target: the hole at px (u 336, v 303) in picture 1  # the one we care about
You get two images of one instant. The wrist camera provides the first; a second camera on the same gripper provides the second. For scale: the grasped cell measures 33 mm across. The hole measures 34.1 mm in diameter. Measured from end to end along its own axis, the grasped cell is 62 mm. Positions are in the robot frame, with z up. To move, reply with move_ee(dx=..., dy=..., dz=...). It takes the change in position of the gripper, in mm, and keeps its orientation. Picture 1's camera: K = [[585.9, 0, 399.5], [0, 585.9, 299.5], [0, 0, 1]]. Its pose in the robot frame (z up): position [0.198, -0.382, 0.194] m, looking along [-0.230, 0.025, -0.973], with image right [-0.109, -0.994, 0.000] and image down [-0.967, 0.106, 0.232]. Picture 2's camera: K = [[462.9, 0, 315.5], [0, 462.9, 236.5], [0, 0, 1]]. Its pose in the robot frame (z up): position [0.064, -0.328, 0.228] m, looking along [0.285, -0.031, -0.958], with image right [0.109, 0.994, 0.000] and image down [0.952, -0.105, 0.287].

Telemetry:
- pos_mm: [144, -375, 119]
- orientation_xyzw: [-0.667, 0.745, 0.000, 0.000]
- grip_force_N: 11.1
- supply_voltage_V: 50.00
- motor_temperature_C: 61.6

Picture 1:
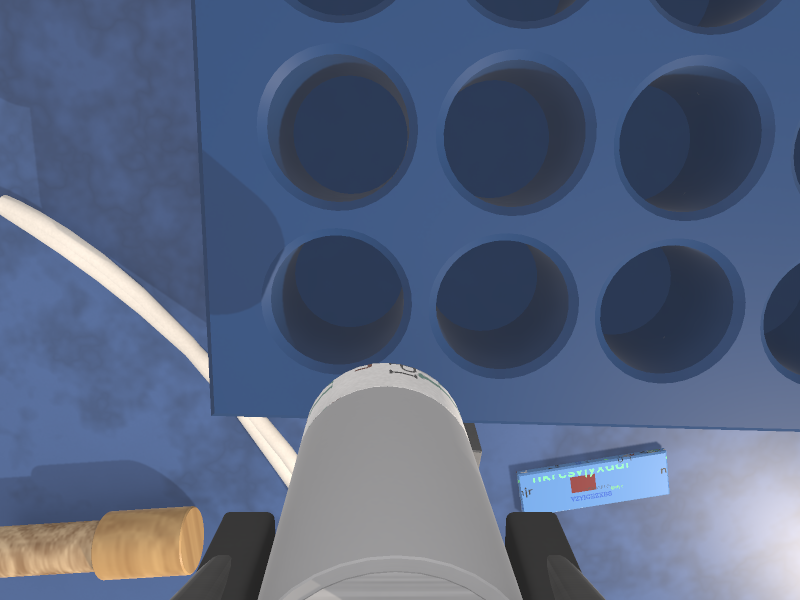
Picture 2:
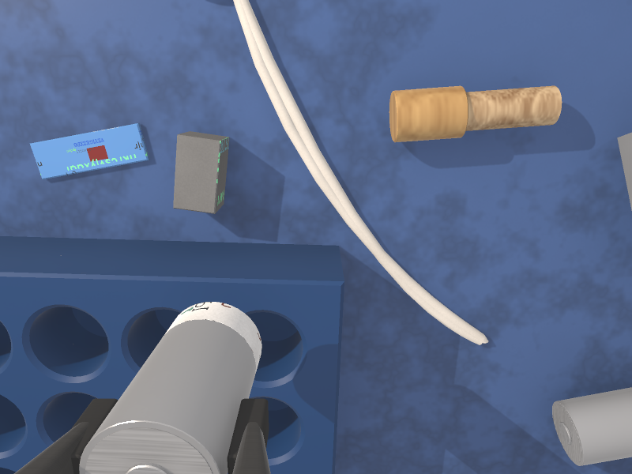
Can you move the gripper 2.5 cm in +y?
move_ee(dx=0, dy=25, dz=0)
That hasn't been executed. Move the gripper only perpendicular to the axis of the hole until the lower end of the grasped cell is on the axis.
move_ee(dx=22, dy=10, dz=0)
